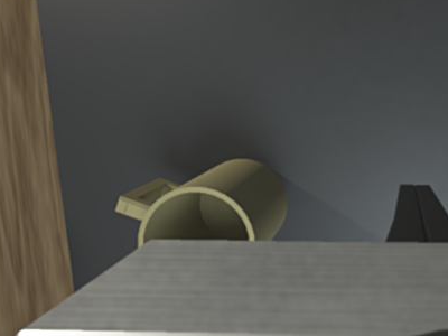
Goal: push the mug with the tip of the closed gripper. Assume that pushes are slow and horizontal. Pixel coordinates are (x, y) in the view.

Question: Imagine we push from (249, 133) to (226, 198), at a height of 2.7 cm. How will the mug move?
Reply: It slides along with almost no turn.
